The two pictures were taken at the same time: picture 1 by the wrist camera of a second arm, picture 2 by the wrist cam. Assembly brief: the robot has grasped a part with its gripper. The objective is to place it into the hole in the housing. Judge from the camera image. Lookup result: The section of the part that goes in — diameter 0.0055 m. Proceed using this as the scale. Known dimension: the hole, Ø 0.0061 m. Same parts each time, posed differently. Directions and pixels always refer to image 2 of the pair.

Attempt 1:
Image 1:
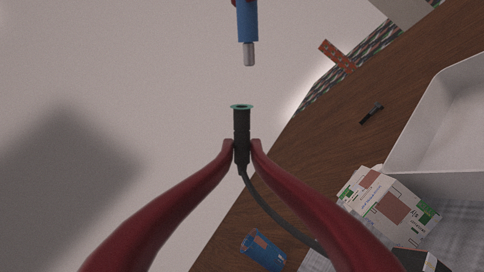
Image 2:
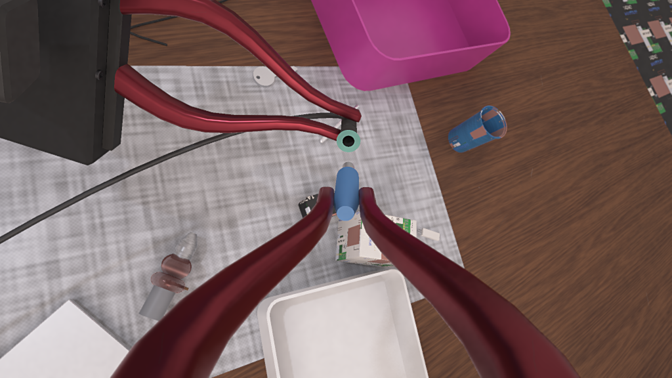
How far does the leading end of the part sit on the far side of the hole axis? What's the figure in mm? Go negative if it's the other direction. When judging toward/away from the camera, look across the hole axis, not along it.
4
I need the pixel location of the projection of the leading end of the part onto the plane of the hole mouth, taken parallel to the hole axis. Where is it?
(348, 148)
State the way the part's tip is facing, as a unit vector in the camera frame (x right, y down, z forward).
[0.05, -0.46, 0.89]

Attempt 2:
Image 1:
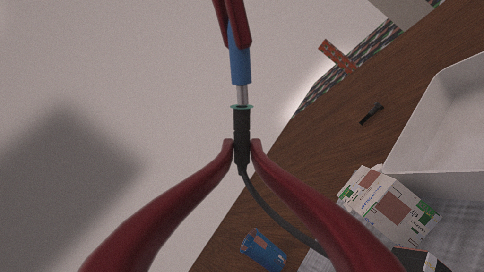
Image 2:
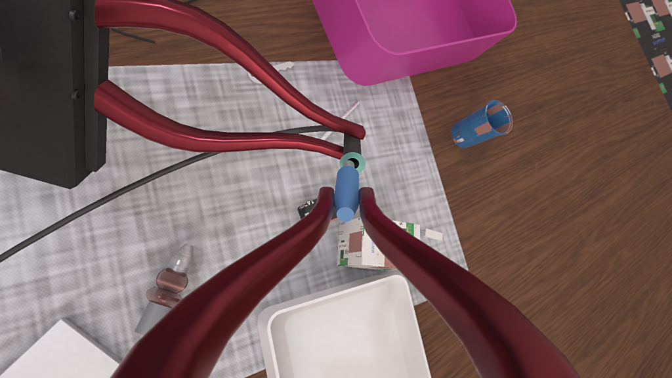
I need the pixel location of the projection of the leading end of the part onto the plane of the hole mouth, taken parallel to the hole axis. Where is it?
(348, 163)
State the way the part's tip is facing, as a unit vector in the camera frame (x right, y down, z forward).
[0.06, -0.48, 0.87]

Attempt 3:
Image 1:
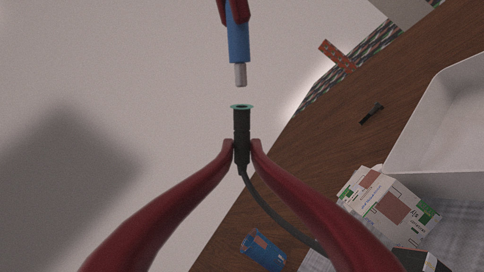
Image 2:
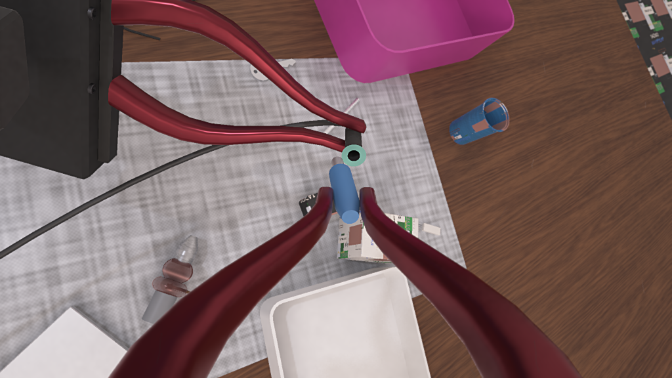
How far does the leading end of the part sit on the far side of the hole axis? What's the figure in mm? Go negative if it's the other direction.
-3
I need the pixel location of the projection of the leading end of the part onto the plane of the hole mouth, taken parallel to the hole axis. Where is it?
(337, 149)
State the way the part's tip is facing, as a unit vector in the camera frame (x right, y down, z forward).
[-0.11, -0.55, 0.83]

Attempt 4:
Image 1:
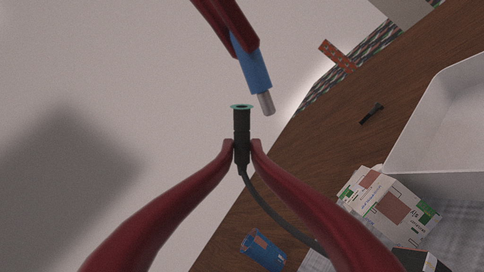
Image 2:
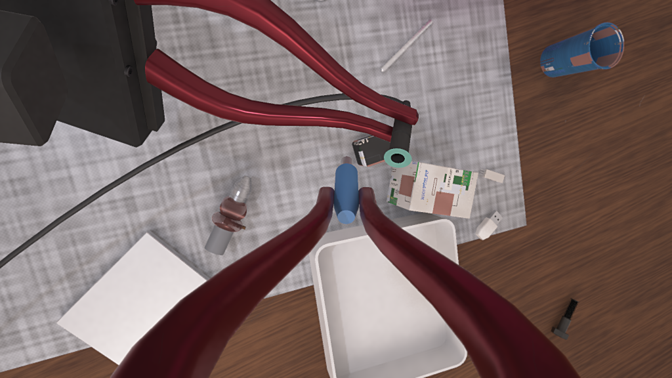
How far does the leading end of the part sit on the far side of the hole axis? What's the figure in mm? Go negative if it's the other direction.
7
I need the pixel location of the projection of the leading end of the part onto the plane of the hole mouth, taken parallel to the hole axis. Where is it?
(347, 159)
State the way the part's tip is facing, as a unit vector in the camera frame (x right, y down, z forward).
[0.03, -0.55, 0.83]

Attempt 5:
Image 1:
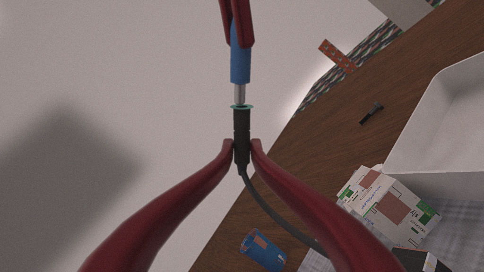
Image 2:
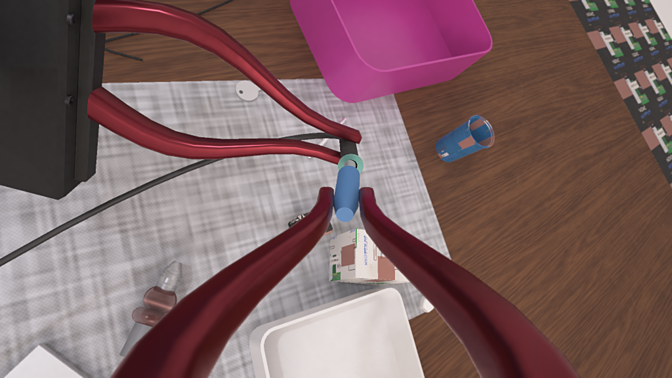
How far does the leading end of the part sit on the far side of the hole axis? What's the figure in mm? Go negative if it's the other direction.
-1
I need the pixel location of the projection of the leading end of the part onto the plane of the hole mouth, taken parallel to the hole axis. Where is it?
(349, 163)
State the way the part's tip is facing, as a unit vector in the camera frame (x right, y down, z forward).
[0.08, -0.49, 0.87]

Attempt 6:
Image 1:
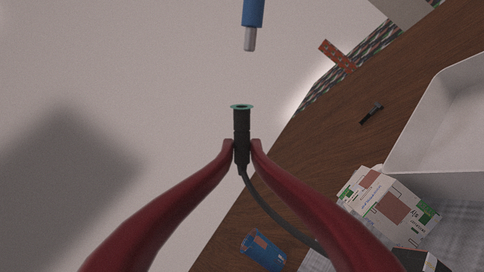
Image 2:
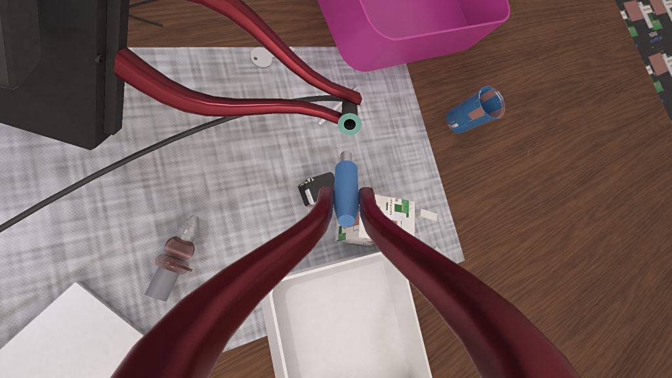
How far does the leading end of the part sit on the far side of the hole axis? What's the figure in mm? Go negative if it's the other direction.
3
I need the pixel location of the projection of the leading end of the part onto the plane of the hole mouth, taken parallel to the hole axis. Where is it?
(346, 130)
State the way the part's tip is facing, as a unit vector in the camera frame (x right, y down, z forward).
[0.02, -0.65, 0.76]
